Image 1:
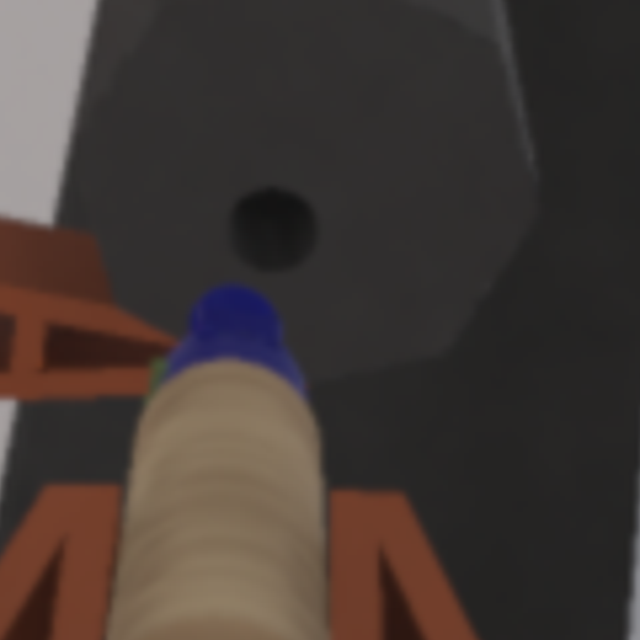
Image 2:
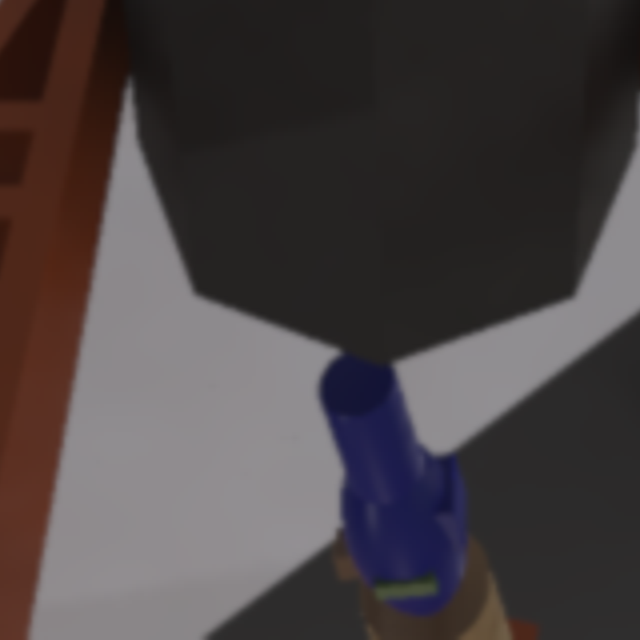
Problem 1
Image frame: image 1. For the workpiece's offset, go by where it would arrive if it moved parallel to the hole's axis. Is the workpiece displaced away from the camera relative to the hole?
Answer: No
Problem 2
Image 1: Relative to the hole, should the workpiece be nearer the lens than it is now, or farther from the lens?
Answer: Farther
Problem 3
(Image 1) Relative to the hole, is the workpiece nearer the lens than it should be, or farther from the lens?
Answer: Nearer
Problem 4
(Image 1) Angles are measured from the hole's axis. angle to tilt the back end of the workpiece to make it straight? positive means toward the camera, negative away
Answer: -11°
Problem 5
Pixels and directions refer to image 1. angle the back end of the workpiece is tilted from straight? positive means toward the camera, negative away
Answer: +11°
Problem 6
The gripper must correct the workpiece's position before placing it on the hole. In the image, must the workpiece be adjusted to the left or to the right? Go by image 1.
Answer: To the right
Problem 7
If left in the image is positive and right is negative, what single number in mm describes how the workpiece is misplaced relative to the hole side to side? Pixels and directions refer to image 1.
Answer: +2.9 mm
